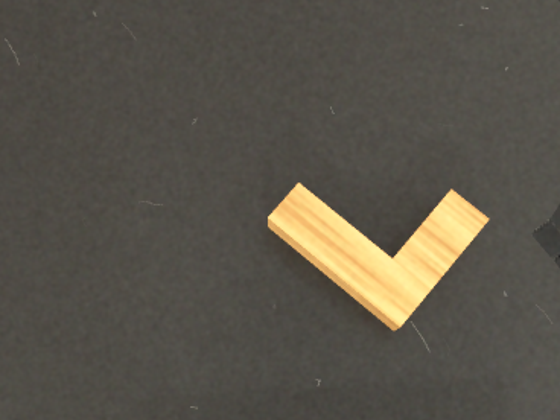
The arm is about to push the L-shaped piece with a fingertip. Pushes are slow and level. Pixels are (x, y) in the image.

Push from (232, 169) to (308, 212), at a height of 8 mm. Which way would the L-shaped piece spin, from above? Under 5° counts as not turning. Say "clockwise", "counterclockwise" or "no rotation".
no rotation
